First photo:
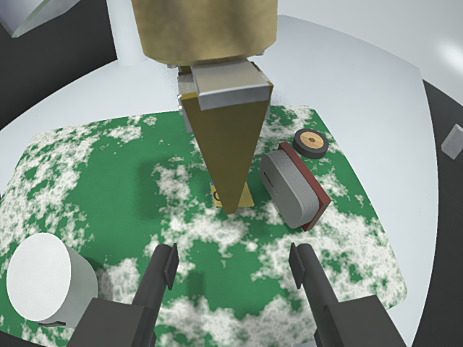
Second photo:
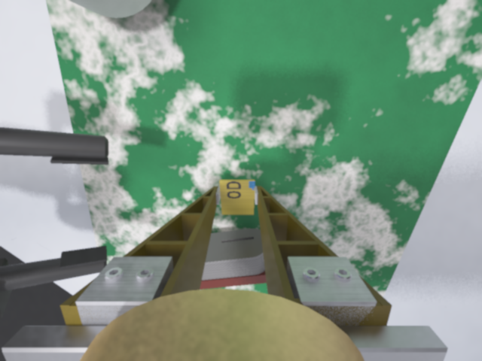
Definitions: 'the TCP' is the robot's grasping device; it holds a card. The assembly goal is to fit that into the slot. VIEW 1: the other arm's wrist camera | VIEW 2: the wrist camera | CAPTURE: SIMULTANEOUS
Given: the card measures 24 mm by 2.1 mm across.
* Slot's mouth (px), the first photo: (270, 183)
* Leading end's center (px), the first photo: (249, 193)
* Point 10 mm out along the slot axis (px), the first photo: (260, 187)
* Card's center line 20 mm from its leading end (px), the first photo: (227, 194)
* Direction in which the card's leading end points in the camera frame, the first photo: [0.94, 0.02, 0.35]
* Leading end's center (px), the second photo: (237, 213)
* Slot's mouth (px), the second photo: (237, 239)
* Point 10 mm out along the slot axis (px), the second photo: (235, 228)
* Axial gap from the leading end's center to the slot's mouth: 17 mm
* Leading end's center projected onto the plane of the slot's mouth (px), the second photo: (241, 231)
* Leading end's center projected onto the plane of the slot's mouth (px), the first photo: (267, 188)
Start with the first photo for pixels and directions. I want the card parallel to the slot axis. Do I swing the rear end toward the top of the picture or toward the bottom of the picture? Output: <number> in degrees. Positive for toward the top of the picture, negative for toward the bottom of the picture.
-15
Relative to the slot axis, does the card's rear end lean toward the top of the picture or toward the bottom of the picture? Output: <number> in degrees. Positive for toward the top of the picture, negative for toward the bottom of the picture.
15
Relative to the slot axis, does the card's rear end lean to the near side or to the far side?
Near side
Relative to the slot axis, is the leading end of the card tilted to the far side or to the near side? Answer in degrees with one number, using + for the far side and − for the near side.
8
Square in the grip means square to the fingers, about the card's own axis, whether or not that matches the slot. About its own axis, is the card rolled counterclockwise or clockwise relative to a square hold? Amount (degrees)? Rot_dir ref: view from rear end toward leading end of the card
0°
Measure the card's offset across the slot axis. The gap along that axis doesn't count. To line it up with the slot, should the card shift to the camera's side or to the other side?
the camera's side
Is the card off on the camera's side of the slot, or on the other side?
the other side
